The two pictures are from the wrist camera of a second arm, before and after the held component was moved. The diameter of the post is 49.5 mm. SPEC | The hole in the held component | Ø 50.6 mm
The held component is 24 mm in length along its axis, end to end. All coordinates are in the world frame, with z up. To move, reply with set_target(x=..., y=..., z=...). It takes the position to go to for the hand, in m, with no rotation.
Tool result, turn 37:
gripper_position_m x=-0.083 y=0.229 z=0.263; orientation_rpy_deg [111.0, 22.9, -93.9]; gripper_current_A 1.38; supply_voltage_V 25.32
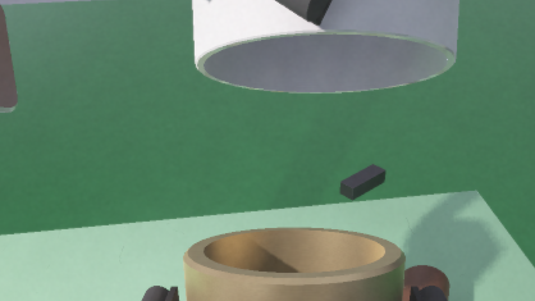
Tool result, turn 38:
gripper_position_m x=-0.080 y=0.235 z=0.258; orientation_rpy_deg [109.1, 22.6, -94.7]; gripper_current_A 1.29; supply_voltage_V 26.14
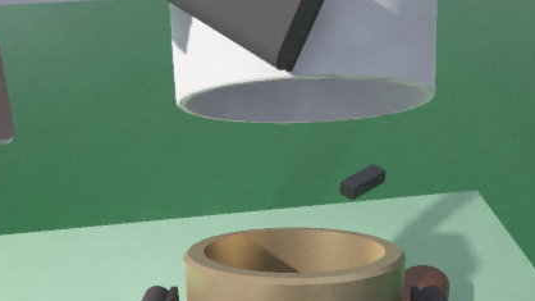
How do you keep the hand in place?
set_target(x=-0.080, y=0.235, z=0.258)
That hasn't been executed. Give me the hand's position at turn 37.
x=-0.083 y=0.229 z=0.263
